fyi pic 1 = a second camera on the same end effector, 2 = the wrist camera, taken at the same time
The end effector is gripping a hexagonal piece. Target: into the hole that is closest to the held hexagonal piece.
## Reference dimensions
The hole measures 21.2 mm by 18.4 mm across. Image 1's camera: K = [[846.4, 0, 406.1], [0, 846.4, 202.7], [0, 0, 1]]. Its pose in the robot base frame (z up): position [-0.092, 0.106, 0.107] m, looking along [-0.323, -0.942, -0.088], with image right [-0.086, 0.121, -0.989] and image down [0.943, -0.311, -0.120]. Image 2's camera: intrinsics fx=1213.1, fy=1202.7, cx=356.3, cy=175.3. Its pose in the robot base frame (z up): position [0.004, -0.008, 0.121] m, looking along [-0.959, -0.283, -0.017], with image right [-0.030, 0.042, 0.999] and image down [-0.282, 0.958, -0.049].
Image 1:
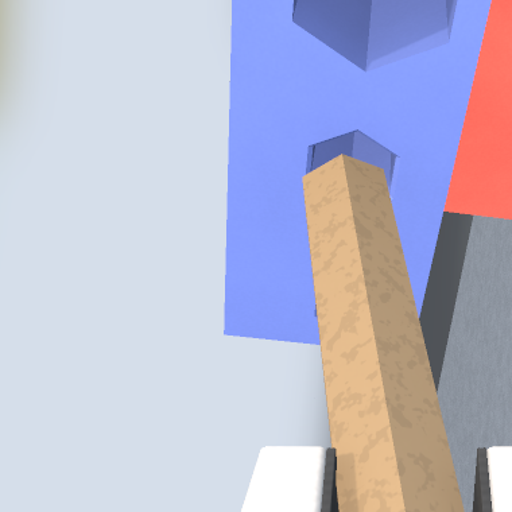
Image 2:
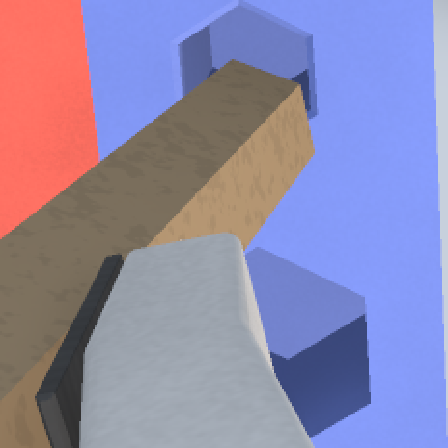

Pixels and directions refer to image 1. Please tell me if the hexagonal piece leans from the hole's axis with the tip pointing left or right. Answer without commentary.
left
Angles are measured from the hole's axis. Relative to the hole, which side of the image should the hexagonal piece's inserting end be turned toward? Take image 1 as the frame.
Right
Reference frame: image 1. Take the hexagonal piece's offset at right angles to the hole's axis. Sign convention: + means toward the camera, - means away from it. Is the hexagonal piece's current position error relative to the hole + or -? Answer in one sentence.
The error is +.
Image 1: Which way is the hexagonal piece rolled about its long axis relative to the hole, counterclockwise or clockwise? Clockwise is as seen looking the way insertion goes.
counterclockwise
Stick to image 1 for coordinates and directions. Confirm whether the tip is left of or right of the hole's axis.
left
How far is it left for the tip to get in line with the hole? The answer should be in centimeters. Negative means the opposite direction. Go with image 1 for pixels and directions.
-0.12
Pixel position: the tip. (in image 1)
[344, 191]
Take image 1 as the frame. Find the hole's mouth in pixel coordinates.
[351, 173]
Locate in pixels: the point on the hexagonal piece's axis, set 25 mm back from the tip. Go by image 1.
[358, 273]
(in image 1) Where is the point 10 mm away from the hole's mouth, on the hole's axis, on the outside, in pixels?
[349, 200]
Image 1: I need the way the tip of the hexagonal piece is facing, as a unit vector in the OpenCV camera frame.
[-0.16, -0.62, 0.76]
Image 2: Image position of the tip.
[248, 127]
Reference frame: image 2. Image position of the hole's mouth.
[244, 78]
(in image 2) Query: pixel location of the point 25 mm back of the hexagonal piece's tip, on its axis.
[193, 184]
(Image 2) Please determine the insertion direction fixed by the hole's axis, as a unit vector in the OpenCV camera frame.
[0.00, -0.29, 0.96]
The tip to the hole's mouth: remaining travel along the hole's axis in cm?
1.24 cm
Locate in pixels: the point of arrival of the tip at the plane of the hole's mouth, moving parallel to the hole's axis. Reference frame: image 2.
[255, 106]
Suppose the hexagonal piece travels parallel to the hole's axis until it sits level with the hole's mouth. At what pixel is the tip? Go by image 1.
[347, 157]
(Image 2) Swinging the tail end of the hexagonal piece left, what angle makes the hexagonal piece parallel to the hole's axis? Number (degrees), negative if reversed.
-10
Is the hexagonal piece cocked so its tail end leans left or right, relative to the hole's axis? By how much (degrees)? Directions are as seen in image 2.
10° left
